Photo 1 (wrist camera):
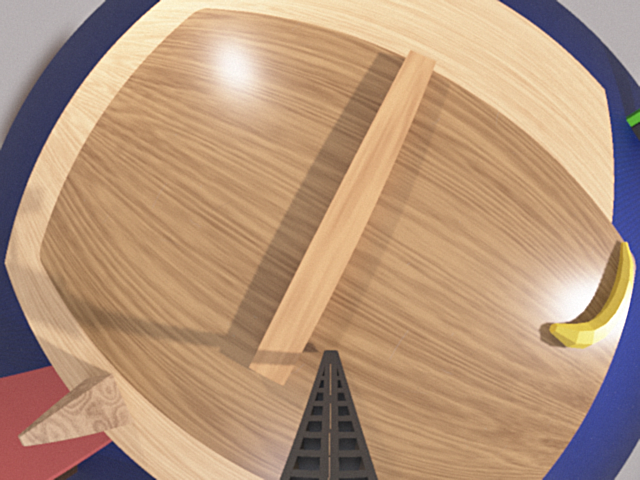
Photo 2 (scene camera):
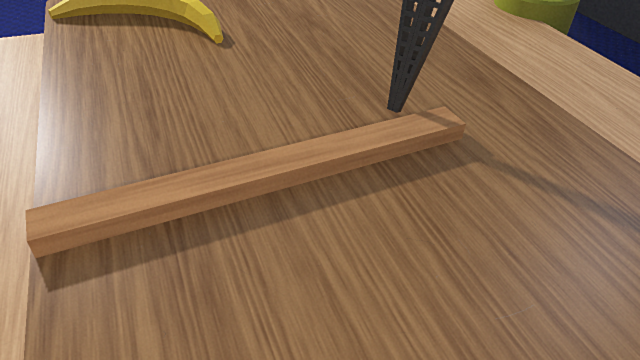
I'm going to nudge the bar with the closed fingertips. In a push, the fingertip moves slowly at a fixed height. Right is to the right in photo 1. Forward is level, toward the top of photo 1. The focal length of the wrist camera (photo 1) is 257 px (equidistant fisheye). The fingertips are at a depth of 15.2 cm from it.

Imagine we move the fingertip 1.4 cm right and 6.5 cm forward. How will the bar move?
It slides along with almost no turn.

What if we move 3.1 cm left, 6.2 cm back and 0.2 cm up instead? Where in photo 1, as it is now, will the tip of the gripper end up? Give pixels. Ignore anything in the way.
(285, 431)

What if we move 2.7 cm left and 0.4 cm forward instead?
(288, 347)

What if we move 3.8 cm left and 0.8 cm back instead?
(272, 363)

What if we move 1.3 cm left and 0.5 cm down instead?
(311, 351)
